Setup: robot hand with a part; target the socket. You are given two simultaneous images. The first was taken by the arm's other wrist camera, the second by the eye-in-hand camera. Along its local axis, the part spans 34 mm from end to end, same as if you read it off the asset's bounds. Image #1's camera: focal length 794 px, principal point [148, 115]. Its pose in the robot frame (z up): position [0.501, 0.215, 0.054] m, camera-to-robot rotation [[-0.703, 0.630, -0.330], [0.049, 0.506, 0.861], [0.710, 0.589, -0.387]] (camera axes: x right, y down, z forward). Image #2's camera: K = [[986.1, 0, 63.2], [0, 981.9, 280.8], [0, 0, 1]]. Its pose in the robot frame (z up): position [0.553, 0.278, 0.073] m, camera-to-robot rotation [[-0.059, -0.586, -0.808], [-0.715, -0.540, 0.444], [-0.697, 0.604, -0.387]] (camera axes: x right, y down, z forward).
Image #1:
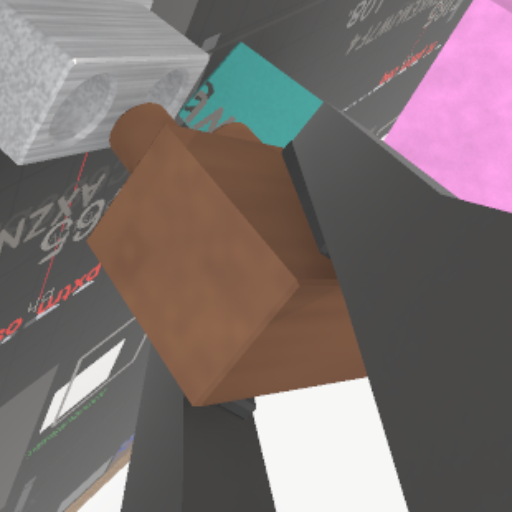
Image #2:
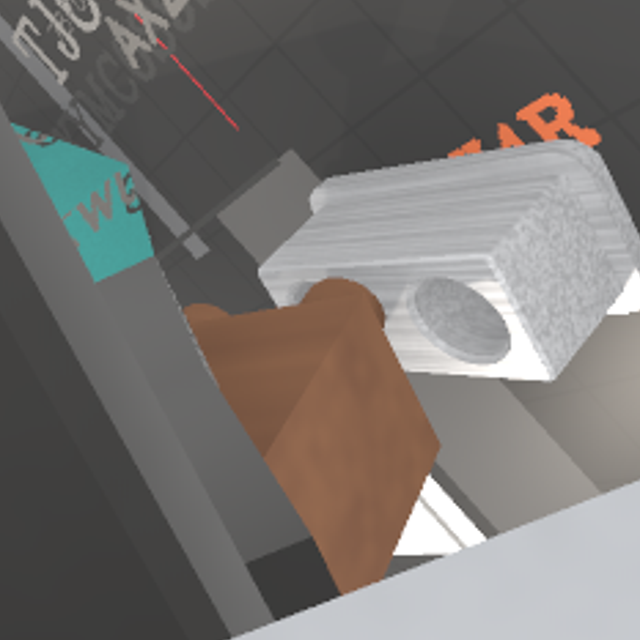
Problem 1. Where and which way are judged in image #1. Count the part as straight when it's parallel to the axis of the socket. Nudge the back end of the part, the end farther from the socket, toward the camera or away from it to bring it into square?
Away from it

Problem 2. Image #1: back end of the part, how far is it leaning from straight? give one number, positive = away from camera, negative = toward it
-16°

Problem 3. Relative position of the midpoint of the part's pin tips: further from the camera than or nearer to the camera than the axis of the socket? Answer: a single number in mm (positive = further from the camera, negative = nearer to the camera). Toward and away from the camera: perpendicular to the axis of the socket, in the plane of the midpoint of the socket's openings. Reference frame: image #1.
11.1

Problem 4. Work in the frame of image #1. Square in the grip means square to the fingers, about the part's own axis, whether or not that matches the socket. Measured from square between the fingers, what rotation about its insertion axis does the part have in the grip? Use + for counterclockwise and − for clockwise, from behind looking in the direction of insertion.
4°

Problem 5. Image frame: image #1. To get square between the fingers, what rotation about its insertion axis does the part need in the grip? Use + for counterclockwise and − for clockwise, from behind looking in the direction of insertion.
-4°

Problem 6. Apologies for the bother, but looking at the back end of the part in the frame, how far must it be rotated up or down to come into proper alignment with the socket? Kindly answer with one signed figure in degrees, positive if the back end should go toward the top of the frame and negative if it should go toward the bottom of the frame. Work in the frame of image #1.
+8°

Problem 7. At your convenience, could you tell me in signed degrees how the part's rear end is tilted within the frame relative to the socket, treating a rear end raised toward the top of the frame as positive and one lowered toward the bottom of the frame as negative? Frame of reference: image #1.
-8°

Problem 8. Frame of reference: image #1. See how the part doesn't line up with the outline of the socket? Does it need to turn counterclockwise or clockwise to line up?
counterclockwise
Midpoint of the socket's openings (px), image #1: [125, 105]
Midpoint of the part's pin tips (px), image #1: [181, 134]
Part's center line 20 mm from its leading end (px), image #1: [273, 242]
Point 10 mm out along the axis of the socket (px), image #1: [186, 156]
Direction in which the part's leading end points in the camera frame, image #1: [-0.50, -0.61, 0.62]
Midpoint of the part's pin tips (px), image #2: [276, 319]
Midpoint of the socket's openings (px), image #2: [386, 320]
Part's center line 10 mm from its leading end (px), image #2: [236, 377]
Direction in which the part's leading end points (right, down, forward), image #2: [0.53, -0.55, 0.65]
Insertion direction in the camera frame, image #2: [0.70, -0.60, 0.39]
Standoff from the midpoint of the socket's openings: 3.8 mm
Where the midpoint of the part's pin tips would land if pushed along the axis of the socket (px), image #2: [297, 298]
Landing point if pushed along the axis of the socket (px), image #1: [160, 117]
